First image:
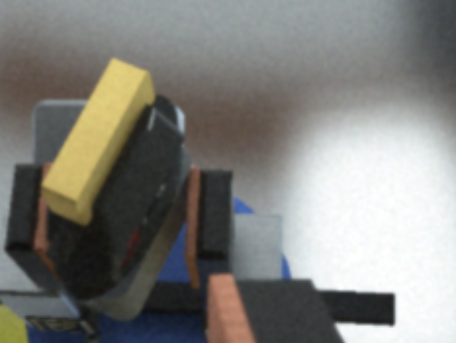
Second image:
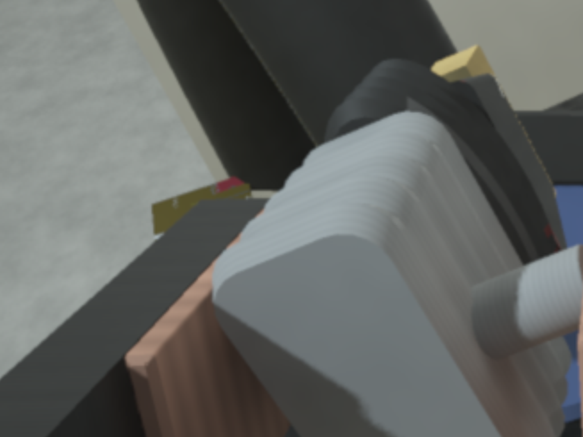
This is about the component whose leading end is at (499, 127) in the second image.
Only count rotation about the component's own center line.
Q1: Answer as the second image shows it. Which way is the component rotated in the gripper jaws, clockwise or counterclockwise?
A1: Counterclockwise

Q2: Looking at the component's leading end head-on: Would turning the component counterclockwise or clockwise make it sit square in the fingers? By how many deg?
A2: Counterclockwise, 22°

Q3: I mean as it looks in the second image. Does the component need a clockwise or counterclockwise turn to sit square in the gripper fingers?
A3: Clockwise

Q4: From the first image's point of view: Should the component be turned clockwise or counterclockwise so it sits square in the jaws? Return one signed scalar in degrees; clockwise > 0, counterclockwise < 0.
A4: -22
